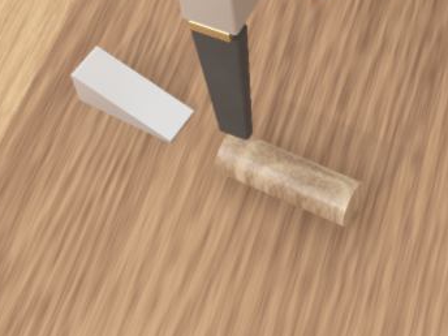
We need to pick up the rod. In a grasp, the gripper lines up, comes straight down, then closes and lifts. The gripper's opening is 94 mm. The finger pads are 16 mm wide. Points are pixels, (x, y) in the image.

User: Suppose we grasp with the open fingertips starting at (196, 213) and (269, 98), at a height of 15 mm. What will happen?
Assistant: It's held firmly, and lifts cleanly.
